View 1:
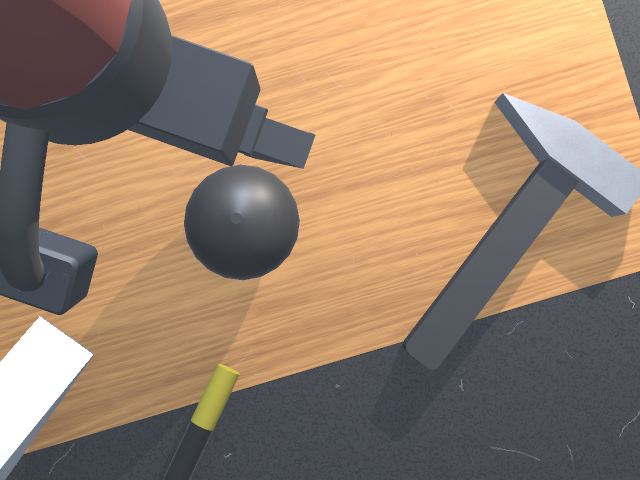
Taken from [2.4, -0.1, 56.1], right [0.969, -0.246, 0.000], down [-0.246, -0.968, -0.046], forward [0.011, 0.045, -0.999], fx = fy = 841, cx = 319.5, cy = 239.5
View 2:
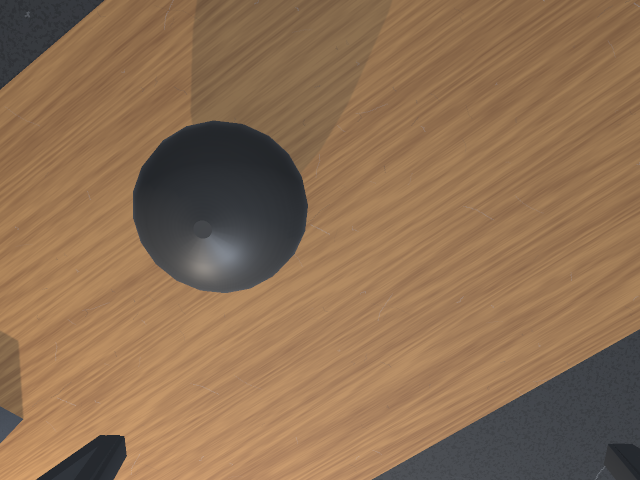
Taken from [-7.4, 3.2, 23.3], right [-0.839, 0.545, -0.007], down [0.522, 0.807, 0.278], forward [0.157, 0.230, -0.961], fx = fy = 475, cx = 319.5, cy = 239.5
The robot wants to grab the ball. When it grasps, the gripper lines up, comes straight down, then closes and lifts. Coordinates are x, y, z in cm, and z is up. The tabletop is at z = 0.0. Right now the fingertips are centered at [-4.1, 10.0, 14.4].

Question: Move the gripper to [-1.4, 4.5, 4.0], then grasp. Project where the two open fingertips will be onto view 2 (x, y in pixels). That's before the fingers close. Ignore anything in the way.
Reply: [90, 208] and [349, 212]

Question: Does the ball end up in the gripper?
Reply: Yes.
